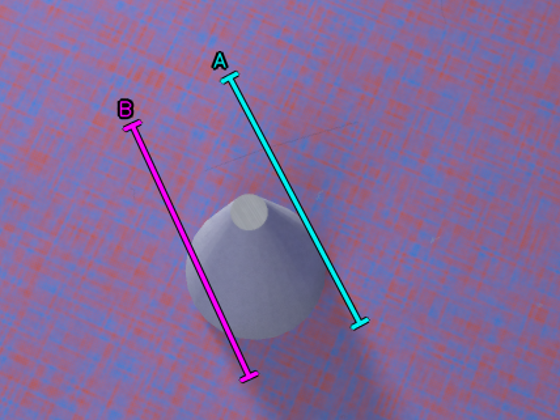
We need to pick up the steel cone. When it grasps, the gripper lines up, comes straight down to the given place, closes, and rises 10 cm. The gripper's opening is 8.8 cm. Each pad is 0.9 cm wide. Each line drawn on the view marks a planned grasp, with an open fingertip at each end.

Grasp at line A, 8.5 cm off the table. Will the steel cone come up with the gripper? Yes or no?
No
